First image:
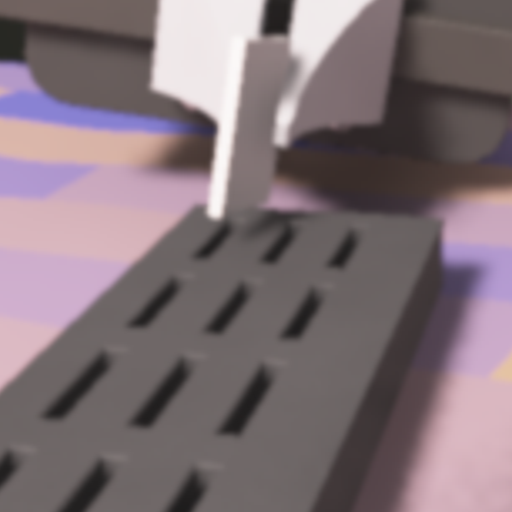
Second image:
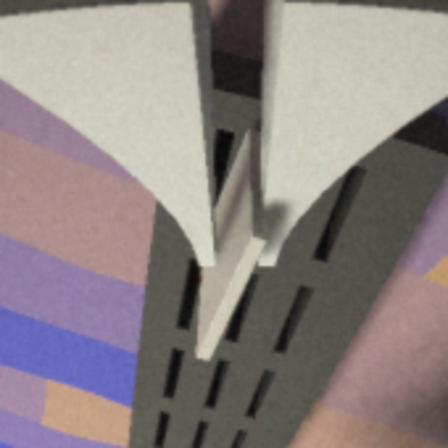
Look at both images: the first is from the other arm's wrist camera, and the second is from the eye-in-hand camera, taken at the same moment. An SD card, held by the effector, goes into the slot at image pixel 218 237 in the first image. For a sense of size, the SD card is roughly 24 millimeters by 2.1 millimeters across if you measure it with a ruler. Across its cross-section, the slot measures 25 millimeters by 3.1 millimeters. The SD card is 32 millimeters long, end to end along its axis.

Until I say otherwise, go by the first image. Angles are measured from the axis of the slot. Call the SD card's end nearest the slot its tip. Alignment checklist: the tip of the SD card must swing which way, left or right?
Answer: right
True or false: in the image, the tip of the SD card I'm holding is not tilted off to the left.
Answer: False
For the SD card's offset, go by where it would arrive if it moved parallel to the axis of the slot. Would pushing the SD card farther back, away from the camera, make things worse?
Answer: Yes
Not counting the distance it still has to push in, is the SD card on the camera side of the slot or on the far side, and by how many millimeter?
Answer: On the far side, 3 mm.
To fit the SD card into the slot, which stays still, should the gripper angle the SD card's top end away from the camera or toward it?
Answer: Angle the top end 7 degrees toward the camera.
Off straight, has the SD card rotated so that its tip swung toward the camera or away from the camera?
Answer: Toward the camera
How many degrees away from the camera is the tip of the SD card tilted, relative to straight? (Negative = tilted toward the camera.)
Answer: -7°
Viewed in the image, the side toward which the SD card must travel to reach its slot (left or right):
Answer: Left
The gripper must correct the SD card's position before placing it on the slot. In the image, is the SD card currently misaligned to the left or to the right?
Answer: To the right
